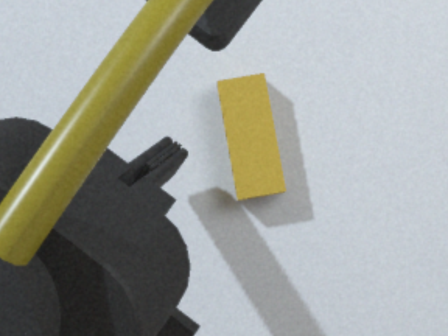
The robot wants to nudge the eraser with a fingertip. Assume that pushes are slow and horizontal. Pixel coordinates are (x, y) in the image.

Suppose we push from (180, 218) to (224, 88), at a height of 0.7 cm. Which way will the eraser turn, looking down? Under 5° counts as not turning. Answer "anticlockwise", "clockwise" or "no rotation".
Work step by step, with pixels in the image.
In the image, it goes mostly up.
The center of mass is at (250, 137).
The push's line passes left of the center of mass.
Pushing up, left of the center of mass, turns it clockwise.
Answer: clockwise
